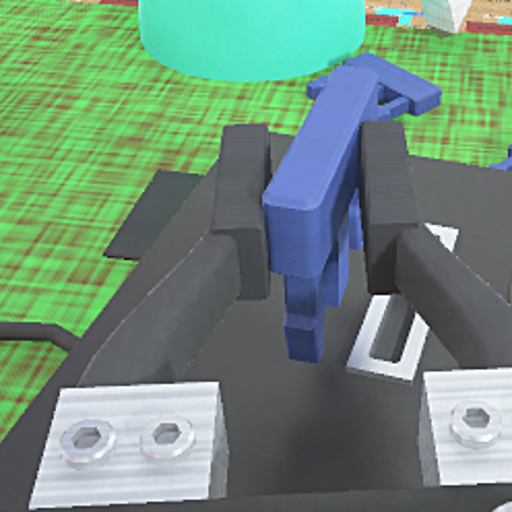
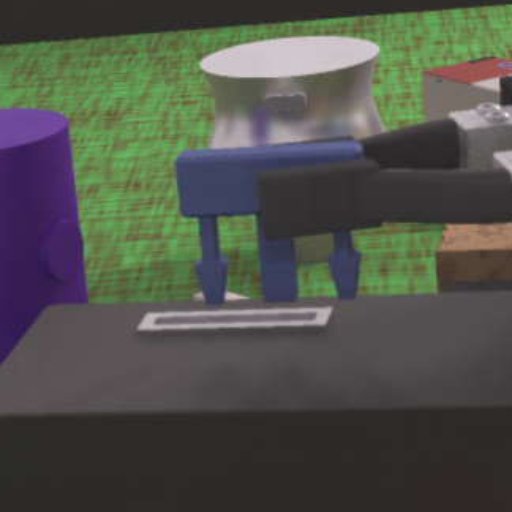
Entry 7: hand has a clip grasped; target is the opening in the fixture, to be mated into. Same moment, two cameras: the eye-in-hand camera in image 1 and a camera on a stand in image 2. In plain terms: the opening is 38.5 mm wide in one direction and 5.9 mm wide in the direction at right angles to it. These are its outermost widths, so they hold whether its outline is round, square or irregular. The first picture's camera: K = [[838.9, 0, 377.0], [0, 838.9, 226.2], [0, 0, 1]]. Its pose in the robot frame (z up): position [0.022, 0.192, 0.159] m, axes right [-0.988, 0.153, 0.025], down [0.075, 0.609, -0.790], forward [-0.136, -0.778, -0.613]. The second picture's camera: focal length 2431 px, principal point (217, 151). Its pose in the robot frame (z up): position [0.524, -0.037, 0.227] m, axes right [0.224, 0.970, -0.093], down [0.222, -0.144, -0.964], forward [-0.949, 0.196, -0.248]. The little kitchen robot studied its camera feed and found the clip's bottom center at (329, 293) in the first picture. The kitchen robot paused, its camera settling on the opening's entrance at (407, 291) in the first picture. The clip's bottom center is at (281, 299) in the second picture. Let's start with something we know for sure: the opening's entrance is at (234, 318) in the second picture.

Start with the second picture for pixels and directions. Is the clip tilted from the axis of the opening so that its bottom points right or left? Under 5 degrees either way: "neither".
neither
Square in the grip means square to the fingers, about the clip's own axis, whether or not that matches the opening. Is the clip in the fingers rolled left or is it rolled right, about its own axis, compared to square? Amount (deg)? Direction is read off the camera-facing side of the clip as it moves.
left, 17 degrees
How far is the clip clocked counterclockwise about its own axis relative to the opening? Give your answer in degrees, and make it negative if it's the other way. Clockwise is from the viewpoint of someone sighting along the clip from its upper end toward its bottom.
+3
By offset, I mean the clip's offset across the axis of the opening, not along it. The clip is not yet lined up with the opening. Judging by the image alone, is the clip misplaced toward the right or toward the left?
Toward the right
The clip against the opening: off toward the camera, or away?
toward the camera
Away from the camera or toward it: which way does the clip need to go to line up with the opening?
away
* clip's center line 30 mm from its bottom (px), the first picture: (327, 153)
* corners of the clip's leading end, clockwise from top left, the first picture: (338, 234), (364, 238), (318, 364), (287, 358)
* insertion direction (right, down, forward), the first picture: [-0.02, 0.79, 0.61]
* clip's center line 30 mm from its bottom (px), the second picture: (269, 172)
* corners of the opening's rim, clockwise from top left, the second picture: (157, 316), (318, 312), (314, 320), (152, 325)
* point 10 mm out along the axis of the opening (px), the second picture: (231, 277)
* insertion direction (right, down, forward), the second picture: [0.09, 0.96, 0.25]
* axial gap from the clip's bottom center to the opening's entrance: 8.3 mm
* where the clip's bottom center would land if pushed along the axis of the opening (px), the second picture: (284, 333)
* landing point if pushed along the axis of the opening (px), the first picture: (329, 326)
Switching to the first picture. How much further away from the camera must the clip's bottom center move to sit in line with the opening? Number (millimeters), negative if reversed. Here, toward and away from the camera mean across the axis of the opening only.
+10.4
